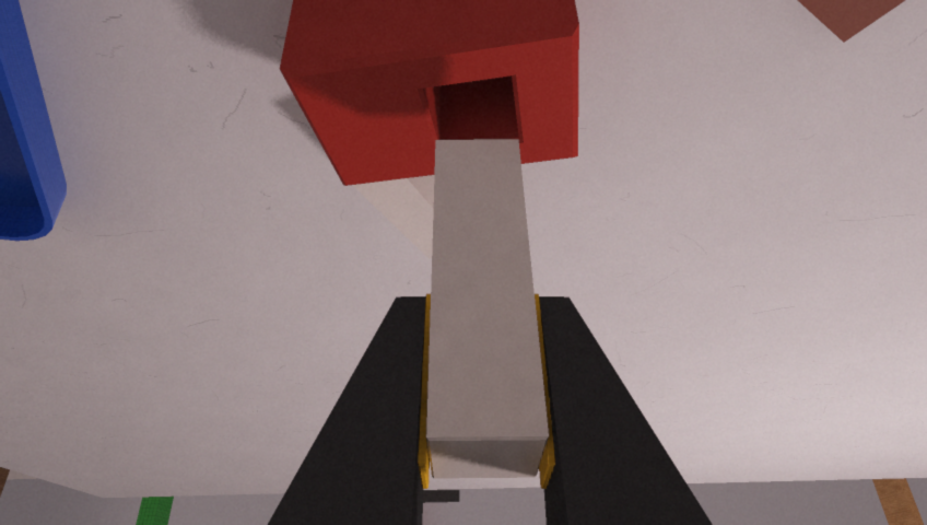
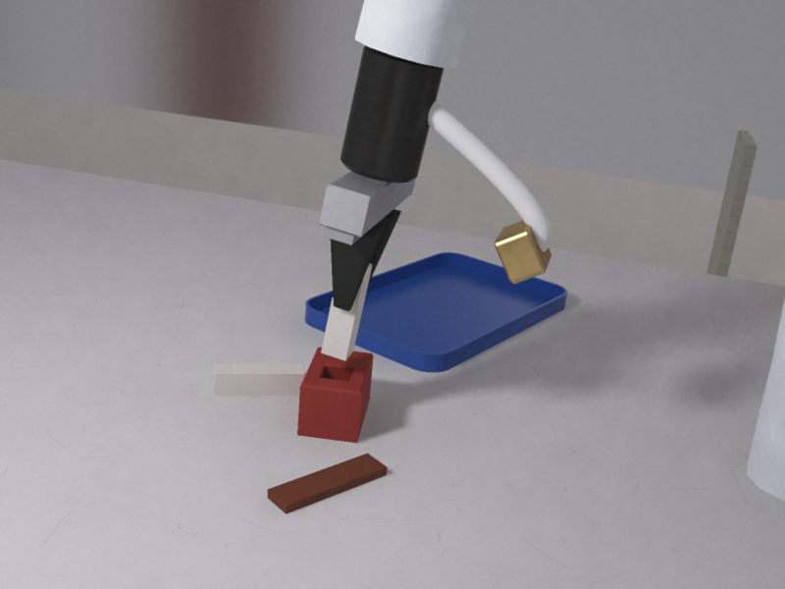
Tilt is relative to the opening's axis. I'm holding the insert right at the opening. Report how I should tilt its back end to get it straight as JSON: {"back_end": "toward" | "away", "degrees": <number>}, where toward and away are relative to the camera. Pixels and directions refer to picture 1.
{"back_end": "away", "degrees": 7}
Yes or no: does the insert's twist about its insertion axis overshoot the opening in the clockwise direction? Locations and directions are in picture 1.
Yes
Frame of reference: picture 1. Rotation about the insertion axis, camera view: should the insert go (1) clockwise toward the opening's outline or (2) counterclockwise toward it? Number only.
2
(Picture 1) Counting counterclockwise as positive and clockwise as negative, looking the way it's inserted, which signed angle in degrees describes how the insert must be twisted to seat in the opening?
9°
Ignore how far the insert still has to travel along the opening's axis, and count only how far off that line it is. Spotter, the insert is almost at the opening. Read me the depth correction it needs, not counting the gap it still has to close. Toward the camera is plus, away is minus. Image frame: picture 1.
+0.8 mm
